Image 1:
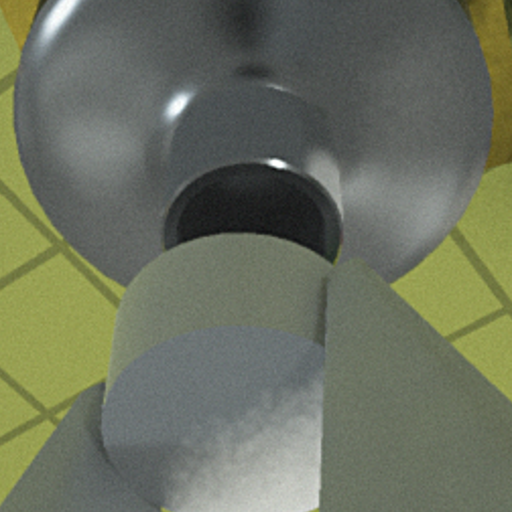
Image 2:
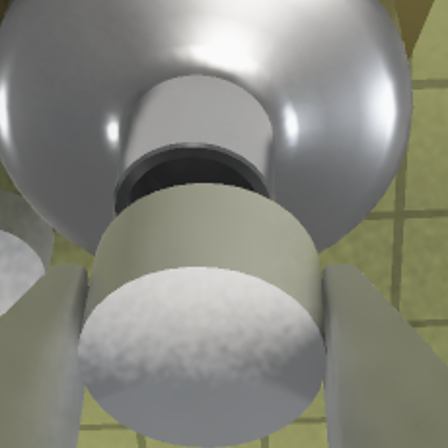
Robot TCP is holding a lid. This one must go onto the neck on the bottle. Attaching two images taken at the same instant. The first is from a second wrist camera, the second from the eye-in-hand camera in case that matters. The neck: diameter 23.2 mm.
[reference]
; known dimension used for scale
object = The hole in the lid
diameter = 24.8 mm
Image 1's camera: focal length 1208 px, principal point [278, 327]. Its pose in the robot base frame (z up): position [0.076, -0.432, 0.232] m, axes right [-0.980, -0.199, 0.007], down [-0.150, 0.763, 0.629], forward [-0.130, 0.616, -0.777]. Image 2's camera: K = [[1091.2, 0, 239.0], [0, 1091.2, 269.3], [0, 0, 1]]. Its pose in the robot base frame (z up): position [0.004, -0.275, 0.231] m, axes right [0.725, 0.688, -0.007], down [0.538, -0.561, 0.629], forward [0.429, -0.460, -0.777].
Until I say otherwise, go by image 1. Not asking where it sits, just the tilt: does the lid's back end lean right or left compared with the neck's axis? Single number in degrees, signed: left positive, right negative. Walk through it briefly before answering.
Leading end at [240, 334]
10 mm back along its center line: [239, 391]
If it were straight, that would be at [238, 392]
The difference has a component of 0.8 px right
At about 9.07 px/mm, that's 0.8 / 9.07 = 0.1 mm
Its back end leans asin(0.1 / 10) = 1° that way, so its leading end points left
So: -1

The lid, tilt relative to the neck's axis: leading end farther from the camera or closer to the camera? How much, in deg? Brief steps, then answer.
If it were straight, the lid would be seen about 39° from end-on
It's seen about 39° from end-on
Its back end leans 39 - 39 = 0°
So: 0°

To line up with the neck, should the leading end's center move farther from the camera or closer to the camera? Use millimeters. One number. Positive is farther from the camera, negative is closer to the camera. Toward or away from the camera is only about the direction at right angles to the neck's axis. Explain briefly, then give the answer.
Image 1: leading end at [240, 334], neck at [251, 238]
Image 2: leading end at [207, 275], neck at [193, 213]
Let g be the gap along the axis, d the offset away from image 1's camera, and s the offset to the right in image 1
s ≈ -1.1 mm
In image 1 it looks 11.2 mm out along the axis: 0.57 g + 0.82 d + 0.01 s = 11.2
In image 2 it looks 7.8 mm out along the axis: 0.59 g - 0.7 d - 0.4 s = 7.8
Solving: g = 15.7 mm, d = 2.7 mm
So: -2.7
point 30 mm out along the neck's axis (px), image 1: [249, 399]
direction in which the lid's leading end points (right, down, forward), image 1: [-0.02, -0.63, 0.78]
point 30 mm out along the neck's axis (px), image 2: [183, 360]
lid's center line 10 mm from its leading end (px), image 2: [204, 327]
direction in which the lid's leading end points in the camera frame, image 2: [0.02, -0.63, 0.78]
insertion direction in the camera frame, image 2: [0.01, -0.63, 0.78]
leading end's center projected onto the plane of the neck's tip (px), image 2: [210, 204]
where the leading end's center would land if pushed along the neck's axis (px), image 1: [242, 256]
